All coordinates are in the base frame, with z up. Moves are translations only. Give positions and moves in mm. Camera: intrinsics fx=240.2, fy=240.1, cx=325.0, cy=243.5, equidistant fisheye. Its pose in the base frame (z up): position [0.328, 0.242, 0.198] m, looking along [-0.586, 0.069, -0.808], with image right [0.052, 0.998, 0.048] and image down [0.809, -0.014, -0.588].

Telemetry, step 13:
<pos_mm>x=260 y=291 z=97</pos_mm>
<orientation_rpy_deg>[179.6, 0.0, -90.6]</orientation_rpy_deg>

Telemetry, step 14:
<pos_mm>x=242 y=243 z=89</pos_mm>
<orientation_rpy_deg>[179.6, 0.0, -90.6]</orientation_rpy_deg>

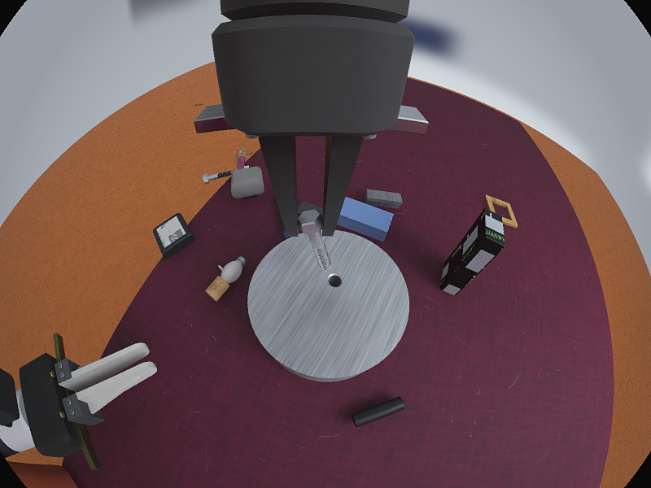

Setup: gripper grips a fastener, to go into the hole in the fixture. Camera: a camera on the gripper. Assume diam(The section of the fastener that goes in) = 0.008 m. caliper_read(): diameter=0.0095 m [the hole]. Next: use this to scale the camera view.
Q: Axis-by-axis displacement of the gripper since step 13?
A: x=-18 y=-48 z=-8
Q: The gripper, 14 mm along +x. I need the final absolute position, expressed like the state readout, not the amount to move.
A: x=256 y=243 z=89
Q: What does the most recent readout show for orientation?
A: [179.6, 0.0, -90.6]
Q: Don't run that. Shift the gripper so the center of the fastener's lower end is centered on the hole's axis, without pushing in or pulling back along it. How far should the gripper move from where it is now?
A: x=0 y=8 z=0
